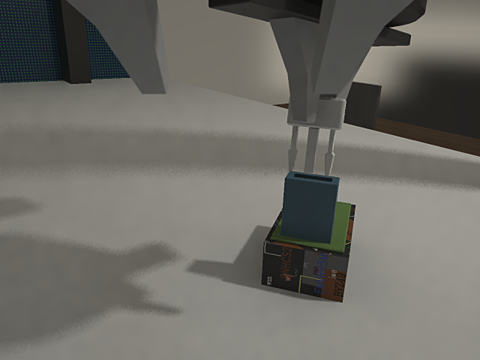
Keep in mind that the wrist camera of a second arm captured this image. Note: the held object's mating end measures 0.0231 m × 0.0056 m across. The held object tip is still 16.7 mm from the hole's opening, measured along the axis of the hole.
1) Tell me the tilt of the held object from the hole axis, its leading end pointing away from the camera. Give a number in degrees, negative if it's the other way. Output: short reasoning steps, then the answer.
If it were straight, the held object would be seen about 71° from end-on
It's seen about 78° from end-on
Its back end leans 78 - 71 = 7° further from the camera, so its leading end points nearer to the camera
Answer: -7
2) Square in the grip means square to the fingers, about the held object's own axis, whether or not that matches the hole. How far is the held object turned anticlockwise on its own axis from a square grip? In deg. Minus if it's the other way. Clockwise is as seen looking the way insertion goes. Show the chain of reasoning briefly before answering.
Across its leading end, its midline runs from (289, 169) to (329, 175)
Square in the fingers, that would run from (293, 168) to (325, 176)
So it's rolled about 30° anticlockwise
Answer: 30
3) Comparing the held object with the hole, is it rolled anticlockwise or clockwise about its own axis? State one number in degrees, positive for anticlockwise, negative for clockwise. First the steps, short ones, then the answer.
Across its leading end, its midline runs from (289, 169) to (329, 175)
Matched to the hole, that would run from (289, 169) to (329, 175)
So it's rolled about 0°
Answer: 0
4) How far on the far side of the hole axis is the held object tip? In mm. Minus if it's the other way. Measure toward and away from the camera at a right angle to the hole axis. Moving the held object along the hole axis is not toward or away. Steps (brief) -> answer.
Leading end at (309, 172), hole at (312, 177)
Gap along the axis ≈ 16.7 mm
Pushed straight in, it lands at (306, 202)
Its miss has a component of 25.1 px nearer to the camera
Scale that way ≈ 0.64 px/mm
Offset = 25.1 / 0.64 = 39.2 mm
Answer: -39.2
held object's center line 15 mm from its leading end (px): (312, 143)
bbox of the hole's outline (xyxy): [292, 173, 332, 182]
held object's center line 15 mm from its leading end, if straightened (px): (311, 144)
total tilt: 7°
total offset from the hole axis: 39.3 mm
